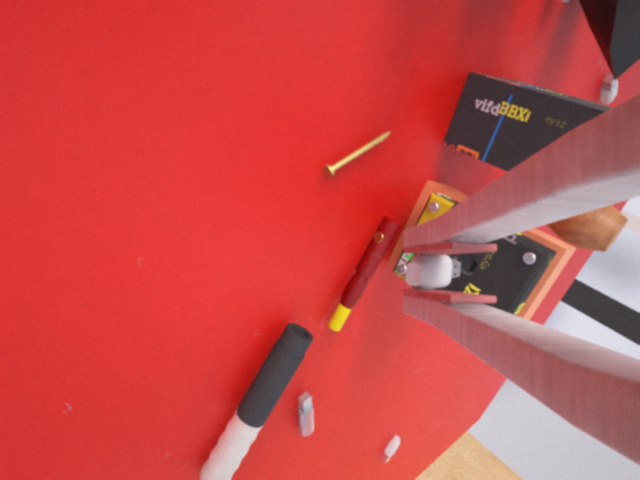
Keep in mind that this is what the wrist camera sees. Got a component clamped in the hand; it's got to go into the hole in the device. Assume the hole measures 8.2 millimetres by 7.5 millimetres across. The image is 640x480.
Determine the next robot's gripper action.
Roll the component 24° clockwise, as seen from its tail end. Then slide it straight in.

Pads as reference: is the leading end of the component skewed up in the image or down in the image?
up
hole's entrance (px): (467, 265)
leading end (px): (452, 268)
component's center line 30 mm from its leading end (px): (419, 273)
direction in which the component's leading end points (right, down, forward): [0.65, -0.02, 0.76]
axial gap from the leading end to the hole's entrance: 17 mm
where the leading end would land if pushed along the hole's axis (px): (467, 265)
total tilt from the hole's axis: 0°
